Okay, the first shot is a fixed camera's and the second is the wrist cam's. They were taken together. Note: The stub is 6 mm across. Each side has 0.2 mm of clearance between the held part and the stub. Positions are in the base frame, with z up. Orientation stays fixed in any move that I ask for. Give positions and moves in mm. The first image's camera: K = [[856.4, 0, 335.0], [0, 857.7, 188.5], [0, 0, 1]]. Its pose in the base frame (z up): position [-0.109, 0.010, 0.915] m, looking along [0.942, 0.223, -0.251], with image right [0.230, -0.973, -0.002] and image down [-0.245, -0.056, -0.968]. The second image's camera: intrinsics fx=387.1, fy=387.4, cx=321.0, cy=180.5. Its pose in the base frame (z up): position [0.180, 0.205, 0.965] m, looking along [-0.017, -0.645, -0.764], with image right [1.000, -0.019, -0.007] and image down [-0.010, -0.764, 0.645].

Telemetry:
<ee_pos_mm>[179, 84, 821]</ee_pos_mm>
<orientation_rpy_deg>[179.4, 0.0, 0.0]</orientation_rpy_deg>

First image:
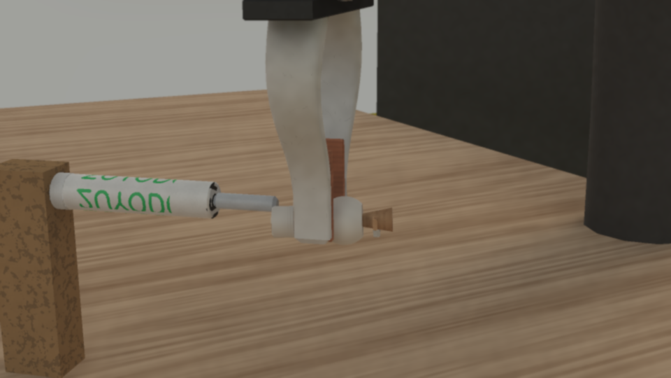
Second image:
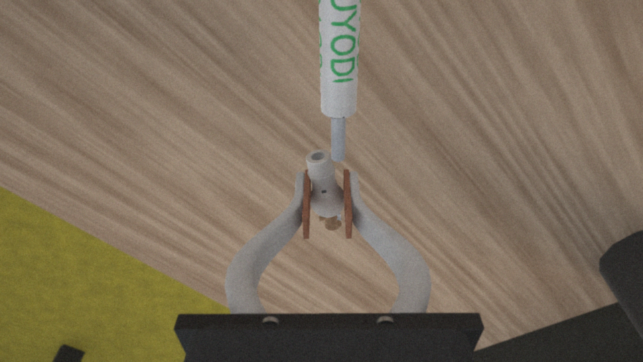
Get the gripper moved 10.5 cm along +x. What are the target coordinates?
[284, 84, 821]
